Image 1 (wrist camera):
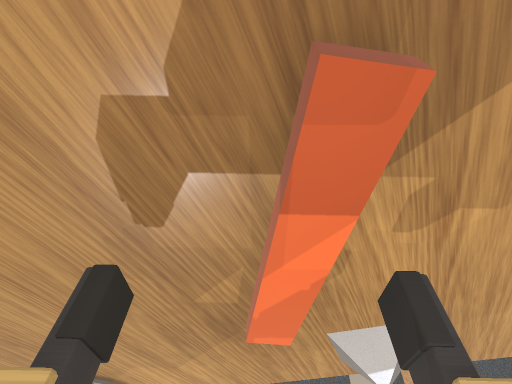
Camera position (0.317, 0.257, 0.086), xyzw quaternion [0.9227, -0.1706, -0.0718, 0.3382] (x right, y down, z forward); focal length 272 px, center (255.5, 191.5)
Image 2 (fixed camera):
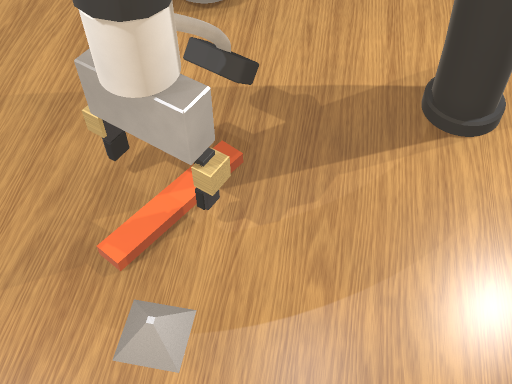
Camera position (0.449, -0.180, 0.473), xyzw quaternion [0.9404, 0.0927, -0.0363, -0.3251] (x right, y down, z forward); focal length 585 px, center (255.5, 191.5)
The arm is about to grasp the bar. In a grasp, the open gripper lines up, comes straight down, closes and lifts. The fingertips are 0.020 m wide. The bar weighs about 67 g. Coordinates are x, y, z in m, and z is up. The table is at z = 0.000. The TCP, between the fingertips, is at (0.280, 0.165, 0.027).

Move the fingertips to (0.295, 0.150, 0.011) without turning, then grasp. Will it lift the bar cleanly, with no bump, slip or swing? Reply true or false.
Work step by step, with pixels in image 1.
Open fingertips: (186, 260) and (408, 265)
Their height above the table: 0.011 m
Way in: clear.
The fingers overlap it by 0.004 m from their tips.
Width at the pads: 0.031 m
Once gripped, the pads press on it about 5° from head-on.
Weight: about 67 g
Center of mass: (296, 255), 0.001 m horizontally from the middle of where it's gripped
The pads can hold that.
Answer: true

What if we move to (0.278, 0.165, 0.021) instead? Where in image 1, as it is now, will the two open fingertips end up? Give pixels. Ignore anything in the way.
(127, 269) and (373, 274)

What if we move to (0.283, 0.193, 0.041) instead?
(56, 274) and (403, 282)

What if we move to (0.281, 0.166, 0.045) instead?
(107, 324) and (403, 331)
